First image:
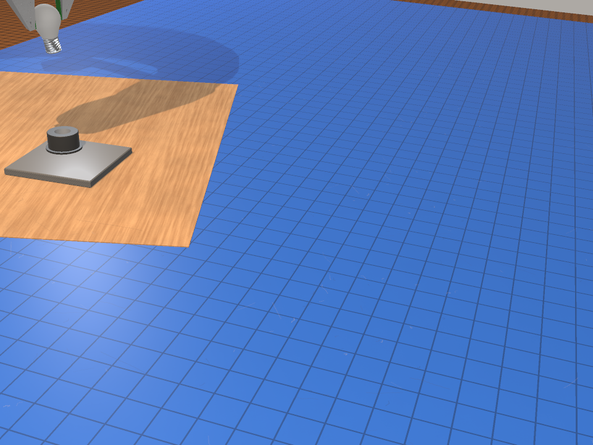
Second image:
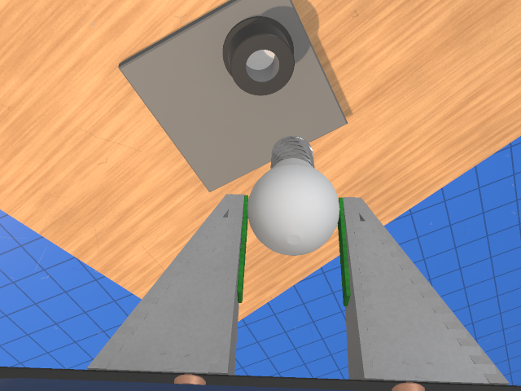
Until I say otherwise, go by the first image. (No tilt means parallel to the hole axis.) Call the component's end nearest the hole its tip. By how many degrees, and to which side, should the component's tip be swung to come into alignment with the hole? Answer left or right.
8 degrees, left
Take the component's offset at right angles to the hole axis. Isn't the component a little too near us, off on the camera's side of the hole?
No
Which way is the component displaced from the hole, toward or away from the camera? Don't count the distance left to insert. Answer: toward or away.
away
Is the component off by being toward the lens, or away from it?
Away from the lens, 0.6 mm.
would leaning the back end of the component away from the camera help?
yes
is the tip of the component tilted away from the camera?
yes
